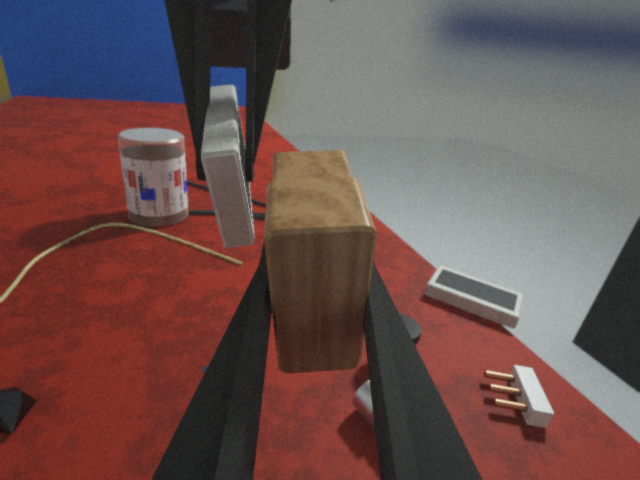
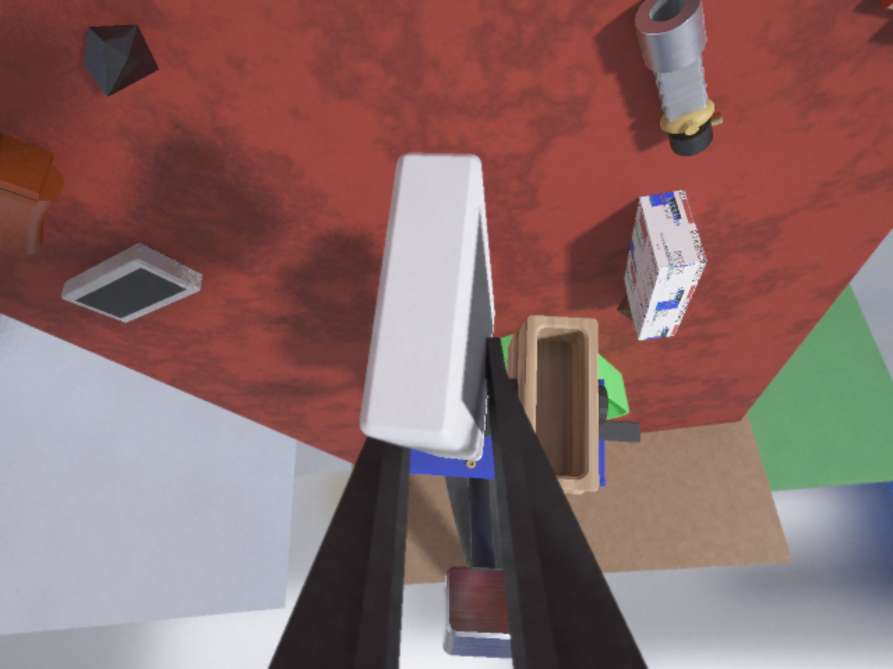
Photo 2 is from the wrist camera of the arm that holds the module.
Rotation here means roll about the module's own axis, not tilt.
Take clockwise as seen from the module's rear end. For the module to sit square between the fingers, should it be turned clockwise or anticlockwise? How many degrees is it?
Anticlockwise, 7°
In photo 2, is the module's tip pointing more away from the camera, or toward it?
Away
